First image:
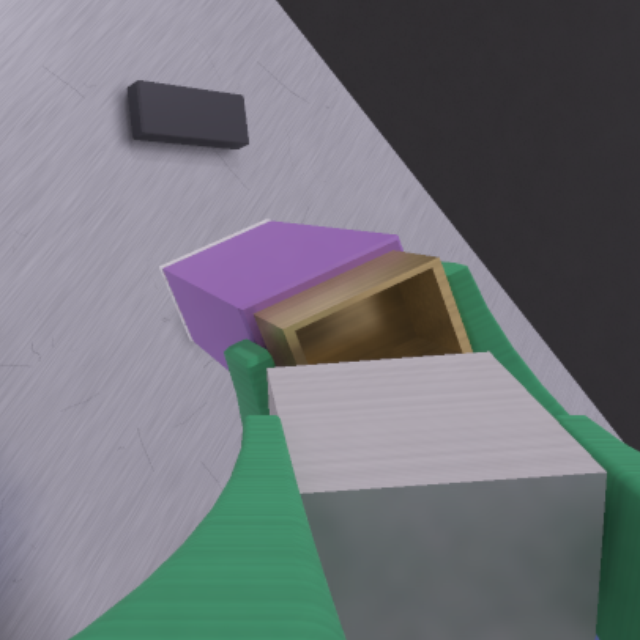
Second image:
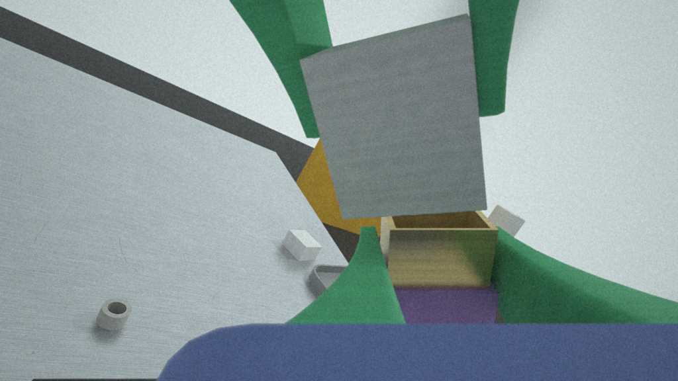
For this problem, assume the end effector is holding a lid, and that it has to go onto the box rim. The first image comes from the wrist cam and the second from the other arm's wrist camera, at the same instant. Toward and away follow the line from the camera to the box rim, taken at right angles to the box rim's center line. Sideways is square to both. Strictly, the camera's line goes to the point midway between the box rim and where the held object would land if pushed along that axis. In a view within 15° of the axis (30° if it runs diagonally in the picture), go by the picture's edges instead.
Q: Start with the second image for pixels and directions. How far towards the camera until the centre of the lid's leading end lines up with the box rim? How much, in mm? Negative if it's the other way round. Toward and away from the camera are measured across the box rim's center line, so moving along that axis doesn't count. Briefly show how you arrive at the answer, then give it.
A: The second image: leading end at (414, 193), box rim at (435, 216)
The first image: leading end at (378, 426), box rim at (380, 342)
Let g be the gap along the axis, d the offset away from the second image's camera, and s the offset to the right in the second image
s ≈ -5.3 mm
In the second image it looks 4.6 mm out along the axis: 0.92 g + 0.4 d + 0.01 s = 4.6
In the first image it looks 10.7 mm across the axis (down is positive): -0.86 d - 0.51 s = 10.7
Solving: g = 9.1 mm, d = -9.3 mm
So: -9.3

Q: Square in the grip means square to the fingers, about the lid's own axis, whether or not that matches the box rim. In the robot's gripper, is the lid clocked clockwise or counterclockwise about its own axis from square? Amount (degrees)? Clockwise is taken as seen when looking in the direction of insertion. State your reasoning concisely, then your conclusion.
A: Across its leading end, its midline runs from (353, 198) to (484, 187)
Square in the fingers, that would run from (355, 196) to (484, 190)
So it's rolled about 5° counterclockwise
So: Counterclockwise, 5°

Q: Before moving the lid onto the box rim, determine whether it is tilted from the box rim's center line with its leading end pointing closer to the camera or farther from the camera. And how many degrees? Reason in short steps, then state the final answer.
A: If it were straight, the lid would be seen about 70° from end-on
It's seen about 63° from end-on
Its tail end leans 70 - 63 = 7° closer to the camera, so its leading end points farther from the camera
So: Farther, 7°

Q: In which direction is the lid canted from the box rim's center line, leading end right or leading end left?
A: Right

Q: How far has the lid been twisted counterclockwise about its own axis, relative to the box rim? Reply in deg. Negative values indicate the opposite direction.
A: -17

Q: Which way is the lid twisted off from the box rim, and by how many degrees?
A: Clockwise, 17°
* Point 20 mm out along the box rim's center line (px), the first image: (447, 369)
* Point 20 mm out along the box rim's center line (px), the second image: (443, 138)
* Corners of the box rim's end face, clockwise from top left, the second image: (381, 204), (474, 204), (498, 229), (389, 229)
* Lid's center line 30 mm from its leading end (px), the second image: (390, 57)
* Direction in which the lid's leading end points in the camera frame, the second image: [0.24, 0.89, 0.39]
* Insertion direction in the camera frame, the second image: [0.00, 0.94, 0.33]
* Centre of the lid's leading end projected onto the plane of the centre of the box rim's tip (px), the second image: (412, 229)
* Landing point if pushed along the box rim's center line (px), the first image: (353, 410)
